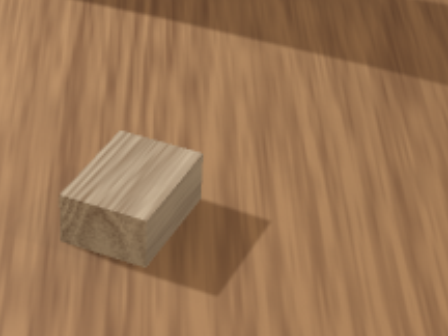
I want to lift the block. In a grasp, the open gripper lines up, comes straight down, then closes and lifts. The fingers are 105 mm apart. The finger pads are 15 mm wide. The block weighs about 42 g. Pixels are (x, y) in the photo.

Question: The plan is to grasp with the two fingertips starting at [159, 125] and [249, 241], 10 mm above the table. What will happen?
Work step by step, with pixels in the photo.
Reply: Way in: clear.
The fingers overlap it by 16 mm from their tips.
They meet a corner or a slope.
That's too steep for friction to hold.
Answer: It slips out as the fingers close.
